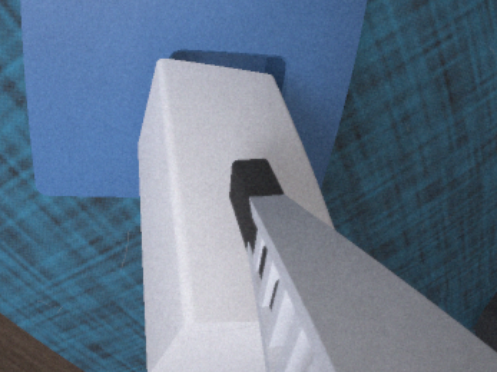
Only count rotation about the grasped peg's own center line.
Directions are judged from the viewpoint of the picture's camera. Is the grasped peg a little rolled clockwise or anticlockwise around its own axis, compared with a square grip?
clockwise

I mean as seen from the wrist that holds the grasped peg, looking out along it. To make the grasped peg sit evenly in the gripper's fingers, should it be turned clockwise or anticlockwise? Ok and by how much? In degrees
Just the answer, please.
anticlockwise, 12°

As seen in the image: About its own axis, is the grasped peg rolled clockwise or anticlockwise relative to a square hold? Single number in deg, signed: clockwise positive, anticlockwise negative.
12
